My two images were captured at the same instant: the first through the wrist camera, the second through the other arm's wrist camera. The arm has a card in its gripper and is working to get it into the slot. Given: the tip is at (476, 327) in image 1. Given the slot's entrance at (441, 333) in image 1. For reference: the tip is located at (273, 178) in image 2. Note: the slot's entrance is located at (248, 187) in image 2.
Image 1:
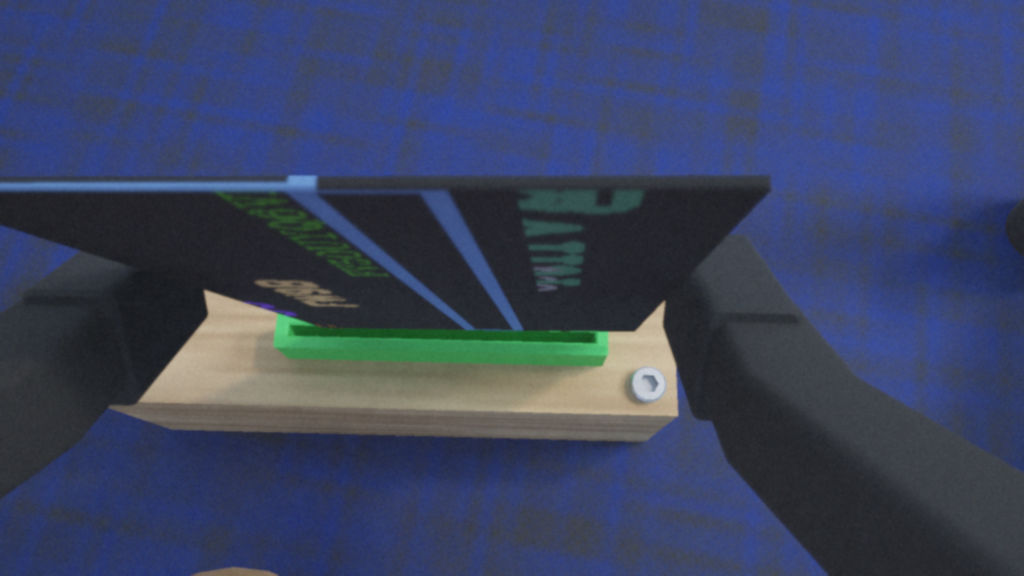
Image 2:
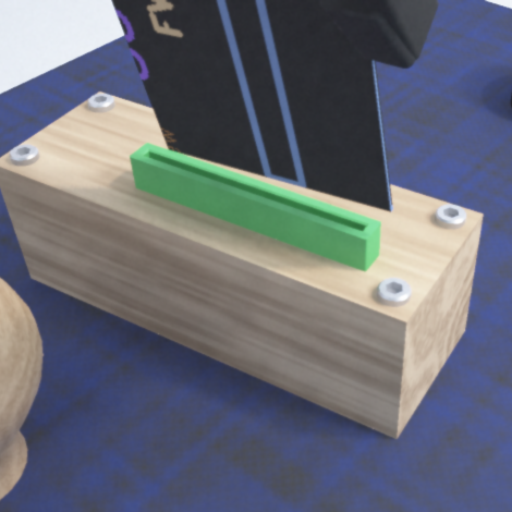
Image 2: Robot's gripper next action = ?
Swing the card's top 9 degrees right and 6 degrees farther from the camera, pivoting on its tip. Move the card 0.0053 m left and 0.0038 m farther from the camera. Then slide it straight in.
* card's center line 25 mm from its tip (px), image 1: (456, 309)
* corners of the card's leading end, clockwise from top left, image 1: (331, 323), (626, 326), (626, 332), (331, 328)
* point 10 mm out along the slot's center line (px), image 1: (436, 317)
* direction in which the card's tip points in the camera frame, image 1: [0.07, 0.15, 0.99]
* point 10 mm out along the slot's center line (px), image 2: (245, 146)
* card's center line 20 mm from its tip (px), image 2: (252, 98)
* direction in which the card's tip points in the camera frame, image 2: [0.15, 0.62, 0.77]
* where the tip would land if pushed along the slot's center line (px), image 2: (275, 196)
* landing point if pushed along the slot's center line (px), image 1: (478, 334)

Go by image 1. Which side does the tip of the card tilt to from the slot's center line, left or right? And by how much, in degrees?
6 degrees right

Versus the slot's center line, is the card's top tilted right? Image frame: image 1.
no
